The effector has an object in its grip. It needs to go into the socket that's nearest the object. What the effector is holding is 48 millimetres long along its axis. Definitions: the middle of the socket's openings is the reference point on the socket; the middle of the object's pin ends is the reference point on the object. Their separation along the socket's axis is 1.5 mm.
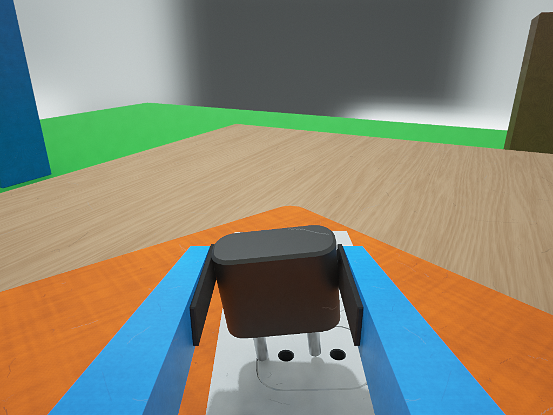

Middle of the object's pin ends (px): (288, 355)
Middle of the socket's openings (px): (311, 355)
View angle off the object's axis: 42 degrees
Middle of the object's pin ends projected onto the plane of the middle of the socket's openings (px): (288, 358)
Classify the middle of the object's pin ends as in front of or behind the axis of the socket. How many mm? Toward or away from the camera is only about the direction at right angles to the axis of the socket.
In front, 2.3 mm
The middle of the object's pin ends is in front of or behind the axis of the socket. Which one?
In front
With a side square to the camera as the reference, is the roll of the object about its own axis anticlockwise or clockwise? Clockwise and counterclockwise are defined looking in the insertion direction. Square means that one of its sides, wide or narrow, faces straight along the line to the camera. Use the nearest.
Clockwise
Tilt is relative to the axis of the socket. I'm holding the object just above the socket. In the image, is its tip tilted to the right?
Yes
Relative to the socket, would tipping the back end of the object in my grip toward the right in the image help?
Yes
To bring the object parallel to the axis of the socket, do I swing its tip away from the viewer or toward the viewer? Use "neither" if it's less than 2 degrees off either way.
Toward
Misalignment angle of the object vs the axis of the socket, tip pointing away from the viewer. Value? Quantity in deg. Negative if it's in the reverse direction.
6
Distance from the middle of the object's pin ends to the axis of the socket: 8.7 mm
